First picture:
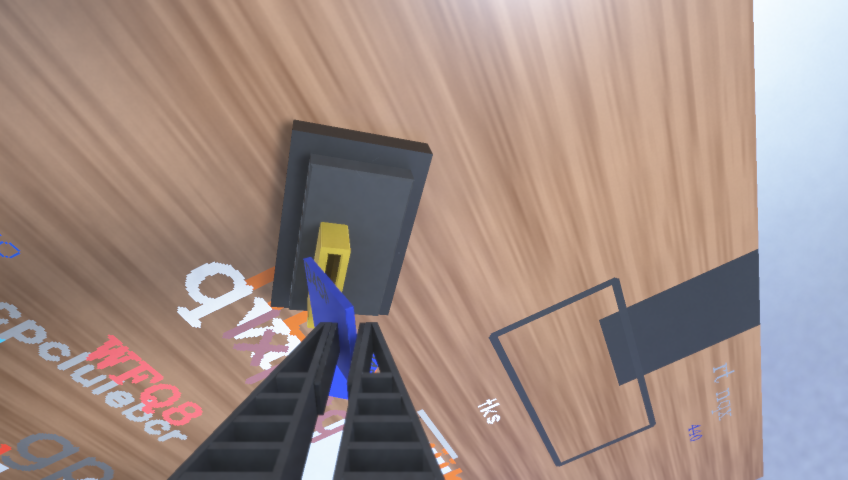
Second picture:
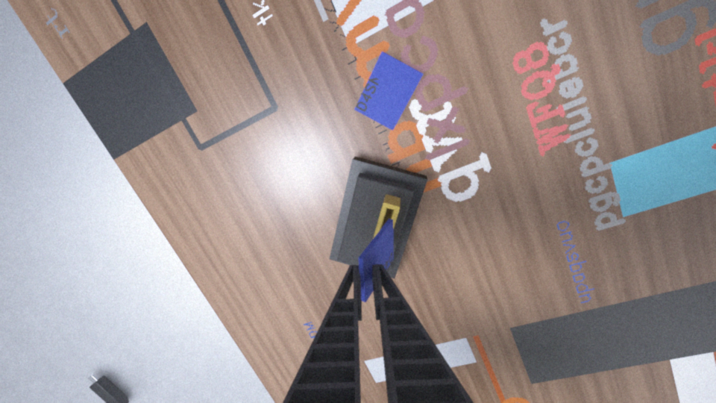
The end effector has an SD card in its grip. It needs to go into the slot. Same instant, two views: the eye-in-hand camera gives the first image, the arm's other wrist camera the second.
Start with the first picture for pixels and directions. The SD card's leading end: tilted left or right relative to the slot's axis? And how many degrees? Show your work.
Leading end at (312, 295)
30 mm back along its center line: (351, 347)
If it were straight, that would be at (312, 374)
The difference has a component of 39.6 px right
At about 4.3 px/mm, that's 39.6 / 4.3 = 9.2 mm
Its back end leans asin(9.2 / 30) = 18° that way, so its leading end points left
Answer: left, 18°
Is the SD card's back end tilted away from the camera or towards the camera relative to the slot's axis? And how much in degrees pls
towards, 12°
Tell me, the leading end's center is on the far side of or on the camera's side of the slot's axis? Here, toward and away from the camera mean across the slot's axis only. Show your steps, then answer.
The first picture: leading end at (312, 295), slot at (327, 290)
The second picture: leading end at (391, 239), slot at (383, 231)
Let g be the gap along the axis, d the offset away from the first picture's camera, and s the offset to the right in the first picture
s ≈ -4.3 mm
In the first picture it looks 1.1 mm out along the axis: 0.62 g + 0.79 d + 0.02 s = 1.1
In the second picture it looks 3.0 mm out along the axis: 0.42 g - 0.9 d + 0.06 s = 3.0
Solving: g = 4.1 mm, d = -1.7 mm
Answer: camera's side
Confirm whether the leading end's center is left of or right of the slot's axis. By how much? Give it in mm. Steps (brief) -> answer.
Leading end at (312, 295), slot at (327, 290)
Gap along the axis ≈ 4.1 mm
Pushed straight in, it lands at (312, 286)
Its miss has a component of 15.0 px left
Scale that way ≈ 3.46 px/mm
Offset = 15.0 / 3.46 = 4.3 mm
Answer: left, 4.3 mm
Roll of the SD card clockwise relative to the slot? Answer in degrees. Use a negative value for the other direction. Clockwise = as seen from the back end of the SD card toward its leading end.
-14
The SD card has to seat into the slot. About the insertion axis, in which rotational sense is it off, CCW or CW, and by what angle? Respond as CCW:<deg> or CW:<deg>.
CCW:14
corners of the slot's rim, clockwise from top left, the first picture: (328, 254), (341, 255), (327, 323), (315, 322)
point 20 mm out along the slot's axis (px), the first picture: (329, 337)
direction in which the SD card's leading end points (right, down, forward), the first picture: [-0.49, -0.33, 0.81]
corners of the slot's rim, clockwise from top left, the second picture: (386, 208), (394, 210), (380, 253), (374, 252)
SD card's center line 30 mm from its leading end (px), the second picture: (364, 278)
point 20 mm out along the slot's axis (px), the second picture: (380, 250)
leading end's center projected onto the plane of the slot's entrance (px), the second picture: (391, 235)
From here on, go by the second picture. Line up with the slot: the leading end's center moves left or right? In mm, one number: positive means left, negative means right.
4.4
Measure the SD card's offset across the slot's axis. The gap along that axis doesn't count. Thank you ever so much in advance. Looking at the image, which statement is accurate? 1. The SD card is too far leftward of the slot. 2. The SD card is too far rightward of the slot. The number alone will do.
2
